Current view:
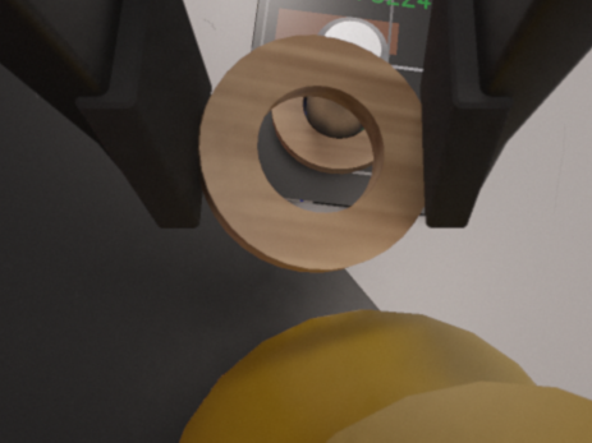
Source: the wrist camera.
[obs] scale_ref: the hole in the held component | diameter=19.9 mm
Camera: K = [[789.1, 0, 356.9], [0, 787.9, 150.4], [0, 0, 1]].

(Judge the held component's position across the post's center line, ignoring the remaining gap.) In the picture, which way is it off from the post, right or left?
left

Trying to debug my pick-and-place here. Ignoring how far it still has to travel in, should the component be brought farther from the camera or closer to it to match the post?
Farther

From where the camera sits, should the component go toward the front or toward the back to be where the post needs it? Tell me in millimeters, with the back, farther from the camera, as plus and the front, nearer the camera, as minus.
+40.5 mm

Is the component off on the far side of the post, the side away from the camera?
No

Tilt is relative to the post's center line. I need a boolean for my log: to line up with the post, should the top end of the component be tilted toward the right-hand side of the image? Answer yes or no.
no

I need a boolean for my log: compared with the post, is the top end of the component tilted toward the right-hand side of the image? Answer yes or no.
yes

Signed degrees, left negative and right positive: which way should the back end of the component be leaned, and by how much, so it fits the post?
-11°
